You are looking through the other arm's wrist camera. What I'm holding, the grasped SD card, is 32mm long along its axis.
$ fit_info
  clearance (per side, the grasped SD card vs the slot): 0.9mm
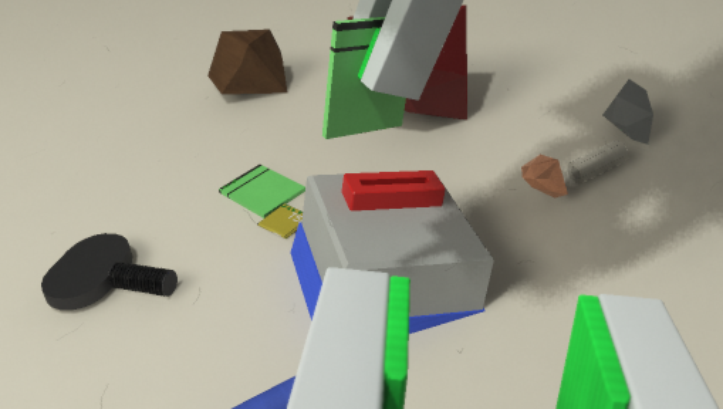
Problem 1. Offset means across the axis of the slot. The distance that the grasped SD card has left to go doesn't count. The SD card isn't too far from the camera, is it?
No, it isn't.
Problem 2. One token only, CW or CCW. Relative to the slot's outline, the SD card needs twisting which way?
CW
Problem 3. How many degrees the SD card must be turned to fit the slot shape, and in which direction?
15.2° clockwise
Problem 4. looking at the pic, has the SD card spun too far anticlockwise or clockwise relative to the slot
anticlockwise
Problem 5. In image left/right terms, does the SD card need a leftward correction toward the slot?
No
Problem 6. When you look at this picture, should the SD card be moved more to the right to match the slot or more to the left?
right
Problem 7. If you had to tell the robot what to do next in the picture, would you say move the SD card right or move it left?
I'd say move it right.
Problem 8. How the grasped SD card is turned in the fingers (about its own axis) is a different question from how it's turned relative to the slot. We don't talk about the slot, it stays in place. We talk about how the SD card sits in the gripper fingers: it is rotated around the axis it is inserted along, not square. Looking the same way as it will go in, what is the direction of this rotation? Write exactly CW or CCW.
CCW
